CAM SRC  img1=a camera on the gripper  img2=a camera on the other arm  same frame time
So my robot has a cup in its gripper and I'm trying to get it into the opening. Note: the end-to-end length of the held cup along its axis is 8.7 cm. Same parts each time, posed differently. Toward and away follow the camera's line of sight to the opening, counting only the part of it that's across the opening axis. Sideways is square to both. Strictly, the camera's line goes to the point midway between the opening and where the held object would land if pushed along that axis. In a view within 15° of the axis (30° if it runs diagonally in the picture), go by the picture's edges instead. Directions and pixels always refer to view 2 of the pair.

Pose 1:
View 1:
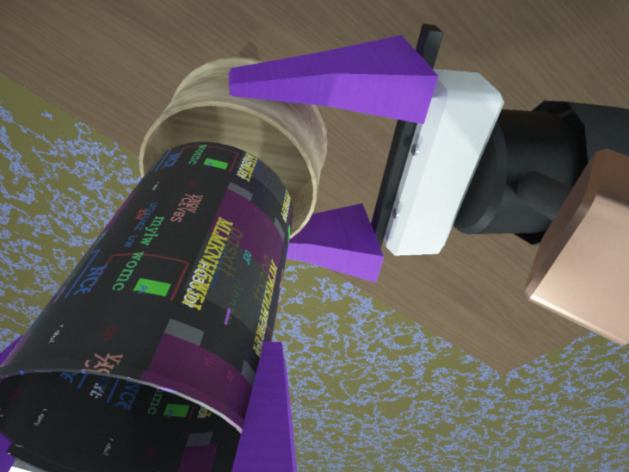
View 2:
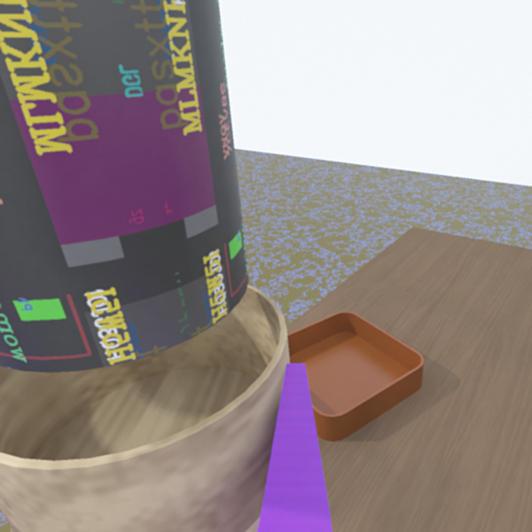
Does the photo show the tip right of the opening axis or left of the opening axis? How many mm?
0.0 mm

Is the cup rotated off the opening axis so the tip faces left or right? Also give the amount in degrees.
0°

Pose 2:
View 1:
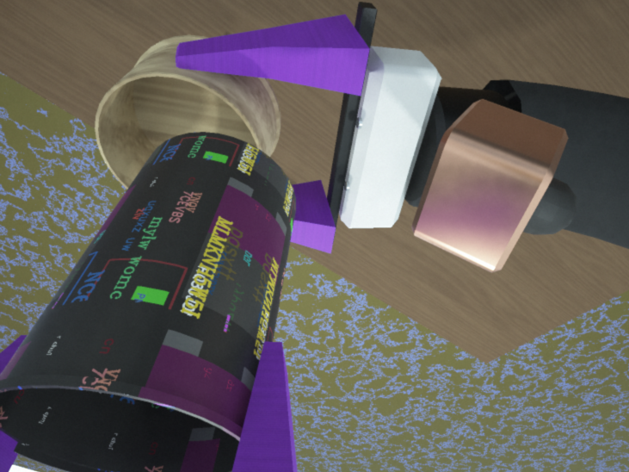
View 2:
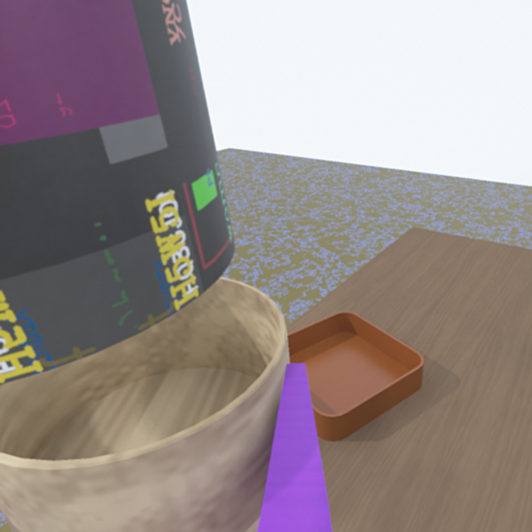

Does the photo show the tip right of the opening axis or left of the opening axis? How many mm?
9.3 mm left

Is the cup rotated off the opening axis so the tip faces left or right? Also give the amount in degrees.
3° right

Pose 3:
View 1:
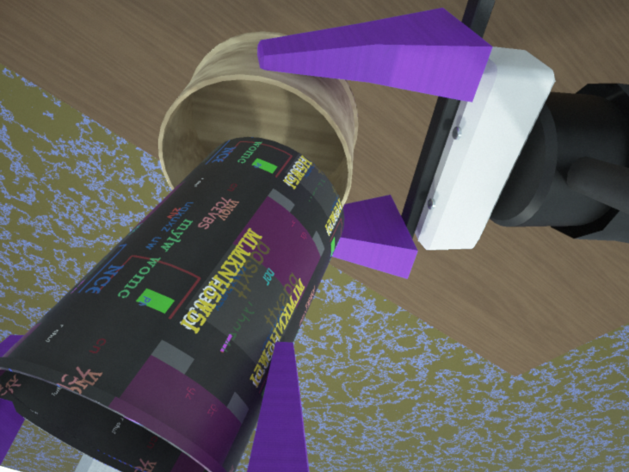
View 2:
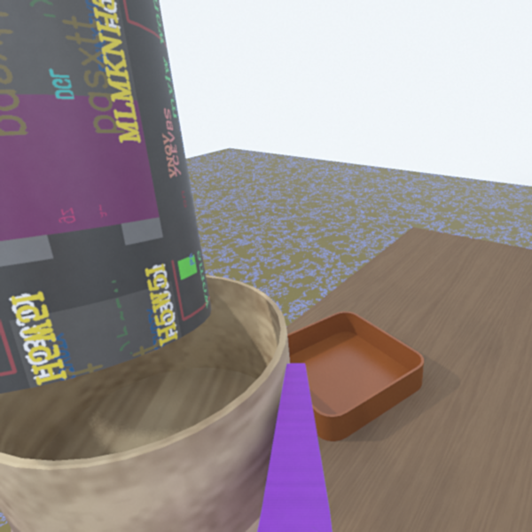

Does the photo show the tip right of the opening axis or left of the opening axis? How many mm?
10.3 mm left

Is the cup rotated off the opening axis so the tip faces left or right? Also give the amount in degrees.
3° left

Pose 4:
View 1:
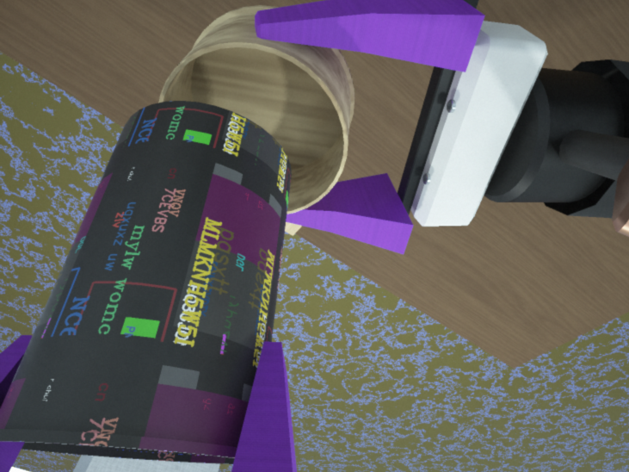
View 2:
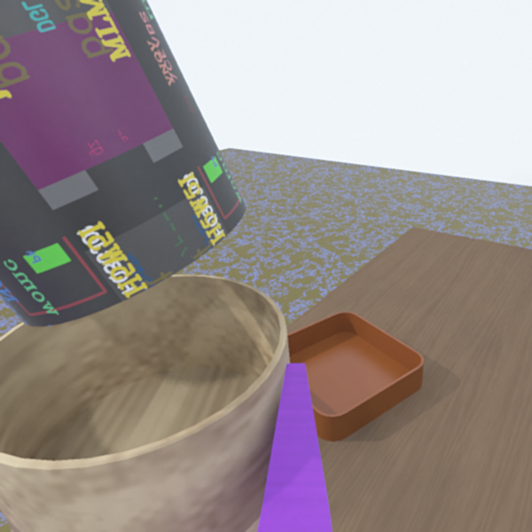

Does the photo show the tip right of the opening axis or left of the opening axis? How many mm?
5.4 mm right

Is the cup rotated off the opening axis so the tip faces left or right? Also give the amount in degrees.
18° right
